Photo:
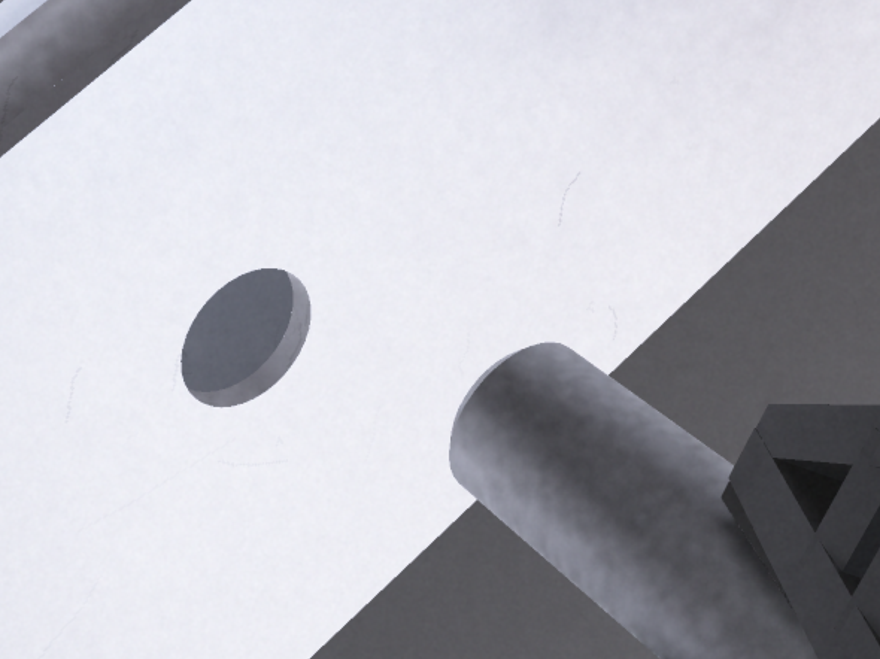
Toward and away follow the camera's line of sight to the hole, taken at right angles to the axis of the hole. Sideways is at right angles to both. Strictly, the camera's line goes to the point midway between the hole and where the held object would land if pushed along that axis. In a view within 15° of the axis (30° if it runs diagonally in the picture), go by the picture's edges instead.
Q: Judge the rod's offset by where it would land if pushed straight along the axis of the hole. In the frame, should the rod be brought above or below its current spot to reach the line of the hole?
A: Below
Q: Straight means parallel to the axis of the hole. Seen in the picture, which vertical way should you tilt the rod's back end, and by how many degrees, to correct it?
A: Up, 2°
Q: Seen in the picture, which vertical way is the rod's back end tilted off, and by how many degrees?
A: Down, 2°
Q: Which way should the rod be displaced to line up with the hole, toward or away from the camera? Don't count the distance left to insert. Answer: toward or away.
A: away
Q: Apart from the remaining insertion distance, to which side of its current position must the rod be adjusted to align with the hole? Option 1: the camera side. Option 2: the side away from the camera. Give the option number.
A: 2
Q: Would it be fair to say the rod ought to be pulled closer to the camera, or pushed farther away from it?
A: pushed
